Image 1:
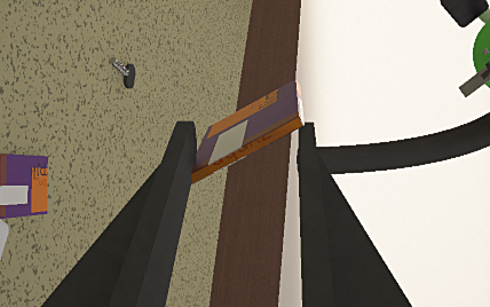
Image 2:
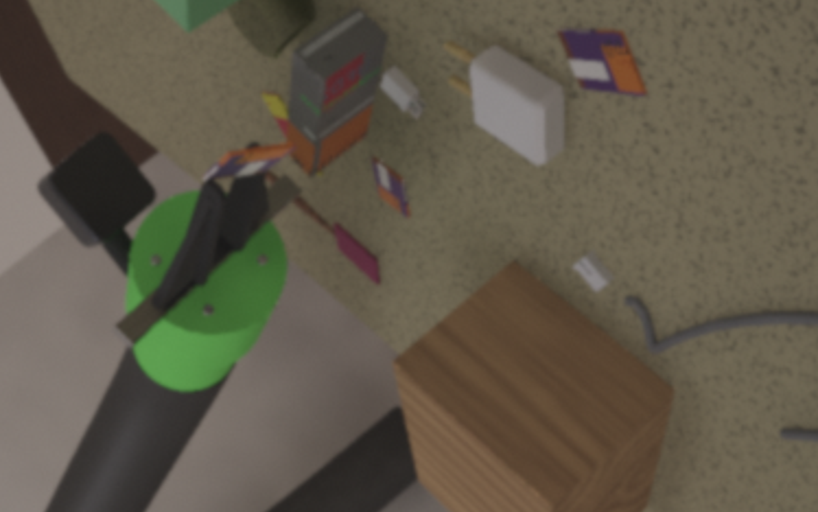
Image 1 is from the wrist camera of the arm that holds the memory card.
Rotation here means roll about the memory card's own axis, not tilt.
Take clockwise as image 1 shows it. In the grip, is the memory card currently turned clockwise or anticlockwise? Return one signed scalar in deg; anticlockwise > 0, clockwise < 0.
+29

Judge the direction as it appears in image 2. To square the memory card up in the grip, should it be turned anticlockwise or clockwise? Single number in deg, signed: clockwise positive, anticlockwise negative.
-29

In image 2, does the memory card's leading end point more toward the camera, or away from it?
Toward
